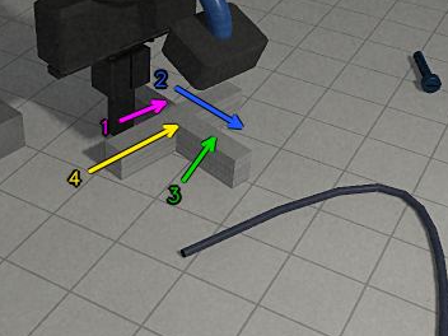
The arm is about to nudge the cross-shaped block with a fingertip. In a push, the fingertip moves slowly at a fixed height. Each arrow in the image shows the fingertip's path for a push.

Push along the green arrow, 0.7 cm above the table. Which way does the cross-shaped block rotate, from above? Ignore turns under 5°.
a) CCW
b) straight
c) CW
a

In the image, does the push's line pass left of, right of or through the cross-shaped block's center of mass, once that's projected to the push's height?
Right of it

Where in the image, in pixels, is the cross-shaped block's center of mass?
(176, 128)
